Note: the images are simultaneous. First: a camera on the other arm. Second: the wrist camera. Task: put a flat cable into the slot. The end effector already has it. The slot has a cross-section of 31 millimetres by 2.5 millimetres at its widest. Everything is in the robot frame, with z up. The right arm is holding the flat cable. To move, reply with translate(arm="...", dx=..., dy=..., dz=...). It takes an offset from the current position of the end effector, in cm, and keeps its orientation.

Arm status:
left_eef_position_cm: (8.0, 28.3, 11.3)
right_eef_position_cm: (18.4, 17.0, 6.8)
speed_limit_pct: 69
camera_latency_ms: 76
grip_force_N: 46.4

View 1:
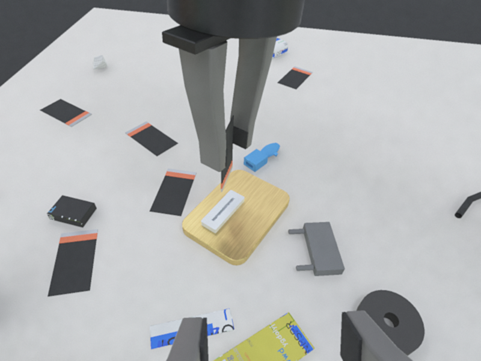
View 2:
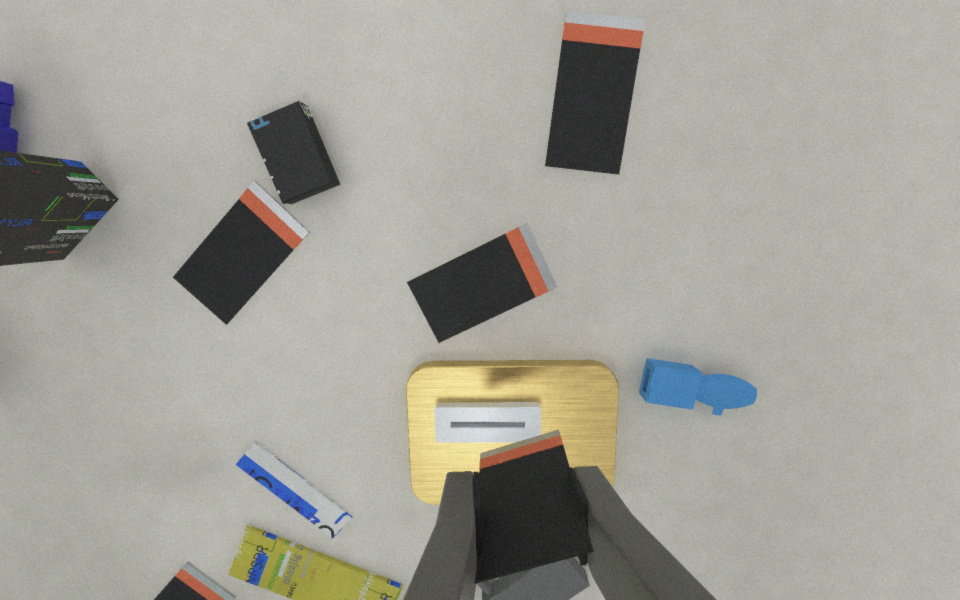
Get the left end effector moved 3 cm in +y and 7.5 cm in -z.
translate(arm="left", dx=0.0, dy=3.0, dz=-7.5)
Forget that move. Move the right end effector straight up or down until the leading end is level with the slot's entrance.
translate(arm="right", dx=0.0, dy=0.0, dz=-2.4)
